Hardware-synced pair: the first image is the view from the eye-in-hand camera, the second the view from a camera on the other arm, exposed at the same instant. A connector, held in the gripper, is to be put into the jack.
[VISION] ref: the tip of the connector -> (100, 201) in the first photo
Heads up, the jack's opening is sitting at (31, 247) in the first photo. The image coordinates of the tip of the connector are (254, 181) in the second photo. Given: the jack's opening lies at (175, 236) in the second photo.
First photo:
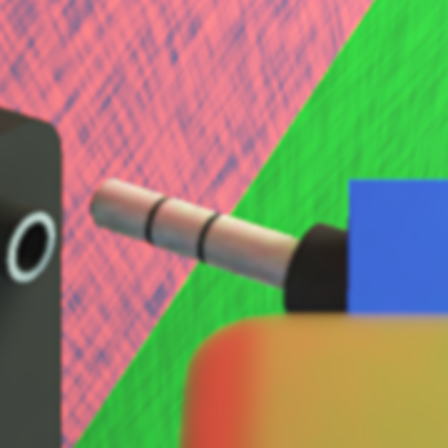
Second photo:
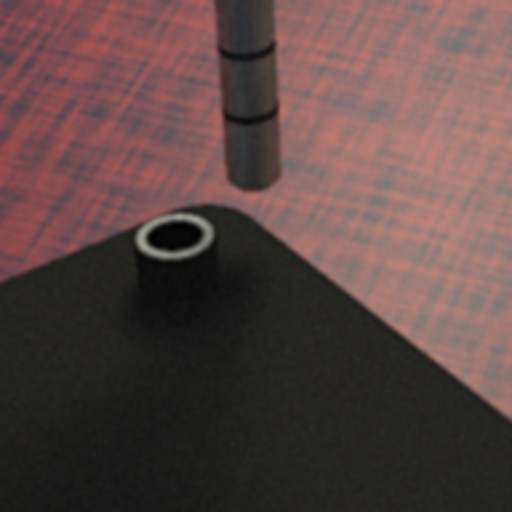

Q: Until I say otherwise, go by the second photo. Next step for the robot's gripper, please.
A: Move the connector 9 mm left and 8 mm toward the camera. Then push it straight in.
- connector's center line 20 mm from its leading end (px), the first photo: (235, 246)
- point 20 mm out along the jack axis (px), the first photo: (170, 296)
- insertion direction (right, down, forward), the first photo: [-0.87, -0.28, 0.42]
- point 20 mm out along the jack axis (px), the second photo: (160, 71)
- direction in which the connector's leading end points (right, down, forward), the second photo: [0.10, 0.68, 0.72]
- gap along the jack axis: 1 mm
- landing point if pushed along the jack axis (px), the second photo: (254, 191)
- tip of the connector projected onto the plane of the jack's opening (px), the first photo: (91, 198)
